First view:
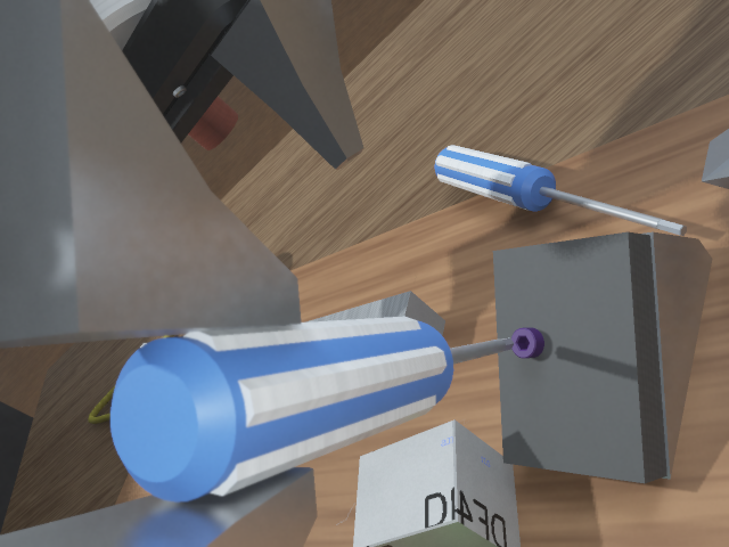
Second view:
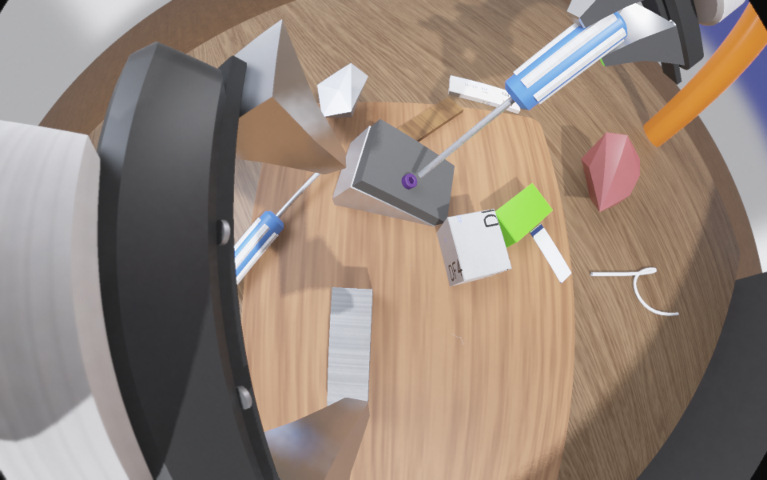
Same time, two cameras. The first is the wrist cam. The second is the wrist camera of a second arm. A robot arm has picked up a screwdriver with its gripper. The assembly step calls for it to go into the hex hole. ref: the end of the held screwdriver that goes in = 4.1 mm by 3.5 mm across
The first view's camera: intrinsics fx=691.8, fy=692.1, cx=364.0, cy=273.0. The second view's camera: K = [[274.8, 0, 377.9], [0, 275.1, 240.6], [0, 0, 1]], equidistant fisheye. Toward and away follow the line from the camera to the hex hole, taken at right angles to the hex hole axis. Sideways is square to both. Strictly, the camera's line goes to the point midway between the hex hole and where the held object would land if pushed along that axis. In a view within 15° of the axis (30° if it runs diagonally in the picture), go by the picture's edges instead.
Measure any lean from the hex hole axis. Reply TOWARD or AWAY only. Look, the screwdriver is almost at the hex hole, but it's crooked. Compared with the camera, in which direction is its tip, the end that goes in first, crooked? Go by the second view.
TOWARD

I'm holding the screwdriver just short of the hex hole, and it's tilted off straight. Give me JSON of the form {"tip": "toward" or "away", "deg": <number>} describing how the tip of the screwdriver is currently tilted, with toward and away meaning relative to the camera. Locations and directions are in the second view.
{"tip": "toward", "deg": 17.2}

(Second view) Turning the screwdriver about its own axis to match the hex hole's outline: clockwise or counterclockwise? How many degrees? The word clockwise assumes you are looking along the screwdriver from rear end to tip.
2.4° clockwise

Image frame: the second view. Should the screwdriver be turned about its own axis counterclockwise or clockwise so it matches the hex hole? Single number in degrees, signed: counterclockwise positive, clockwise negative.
-2.4

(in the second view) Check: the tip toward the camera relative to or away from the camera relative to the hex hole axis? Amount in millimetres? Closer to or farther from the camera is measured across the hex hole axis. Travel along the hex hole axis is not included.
0.4 mm away

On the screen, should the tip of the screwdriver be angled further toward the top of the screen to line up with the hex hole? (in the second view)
Yes

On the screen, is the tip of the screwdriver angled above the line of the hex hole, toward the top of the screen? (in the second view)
No
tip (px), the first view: (508, 343)
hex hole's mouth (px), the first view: (522, 343)
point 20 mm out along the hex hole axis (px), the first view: (483, 345)
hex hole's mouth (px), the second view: (411, 180)
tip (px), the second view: (419, 175)
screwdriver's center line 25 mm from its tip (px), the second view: (447, 152)
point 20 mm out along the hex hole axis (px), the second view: (431, 171)
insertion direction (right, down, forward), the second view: [-0.51, 0.10, 0.85]
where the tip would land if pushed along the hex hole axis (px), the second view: (411, 179)
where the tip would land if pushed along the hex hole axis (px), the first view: (524, 342)
